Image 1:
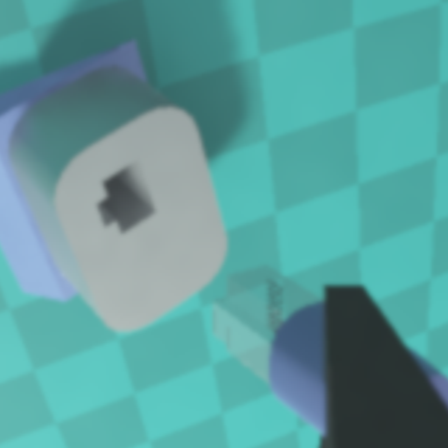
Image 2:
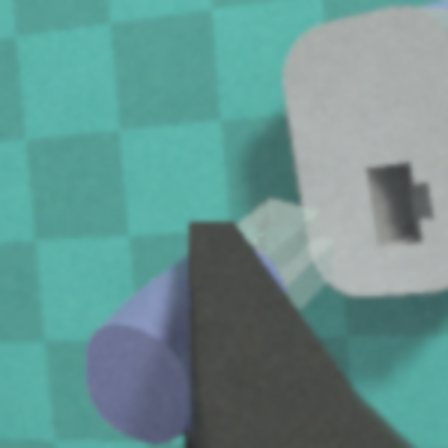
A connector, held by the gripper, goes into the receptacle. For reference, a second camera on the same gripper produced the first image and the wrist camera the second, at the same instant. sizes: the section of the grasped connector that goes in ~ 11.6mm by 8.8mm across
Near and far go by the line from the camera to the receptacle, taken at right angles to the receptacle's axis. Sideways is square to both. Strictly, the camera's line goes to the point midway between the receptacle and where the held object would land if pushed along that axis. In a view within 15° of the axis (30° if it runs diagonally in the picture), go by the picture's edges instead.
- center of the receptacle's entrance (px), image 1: [129, 197]
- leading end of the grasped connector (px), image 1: [246, 307]
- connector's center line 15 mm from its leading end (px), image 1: [308, 351]
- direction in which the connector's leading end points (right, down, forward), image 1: [-0.55, -0.36, 0.76]
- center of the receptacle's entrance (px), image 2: [394, 205]
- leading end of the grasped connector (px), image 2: [292, 247]
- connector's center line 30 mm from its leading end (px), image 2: [168, 356]
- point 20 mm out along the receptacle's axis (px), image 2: [334, 221]
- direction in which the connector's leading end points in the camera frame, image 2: [0.54, -0.36, 0.76]
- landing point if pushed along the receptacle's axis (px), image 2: [399, 214]
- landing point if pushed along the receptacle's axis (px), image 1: [124, 193]

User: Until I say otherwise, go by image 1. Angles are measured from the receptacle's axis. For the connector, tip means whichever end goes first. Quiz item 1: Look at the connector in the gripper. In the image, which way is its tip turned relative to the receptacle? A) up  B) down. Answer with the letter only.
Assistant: B

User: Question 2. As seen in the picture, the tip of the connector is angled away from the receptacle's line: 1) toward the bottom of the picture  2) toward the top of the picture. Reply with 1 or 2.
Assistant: 1

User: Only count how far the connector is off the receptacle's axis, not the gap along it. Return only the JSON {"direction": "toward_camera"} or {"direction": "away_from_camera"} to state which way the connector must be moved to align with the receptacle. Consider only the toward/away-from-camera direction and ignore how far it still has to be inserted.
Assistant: {"direction": "away_from_camera"}

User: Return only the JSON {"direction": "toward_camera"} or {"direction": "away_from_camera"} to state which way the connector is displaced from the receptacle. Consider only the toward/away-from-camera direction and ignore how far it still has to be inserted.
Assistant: {"direction": "toward_camera"}

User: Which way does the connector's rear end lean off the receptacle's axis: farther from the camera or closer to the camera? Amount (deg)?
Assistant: closer, 13°

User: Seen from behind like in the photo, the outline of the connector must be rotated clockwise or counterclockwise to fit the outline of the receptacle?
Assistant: counterclockwise

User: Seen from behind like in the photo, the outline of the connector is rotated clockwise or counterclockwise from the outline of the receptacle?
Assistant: clockwise

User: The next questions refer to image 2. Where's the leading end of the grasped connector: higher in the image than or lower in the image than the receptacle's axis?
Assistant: lower
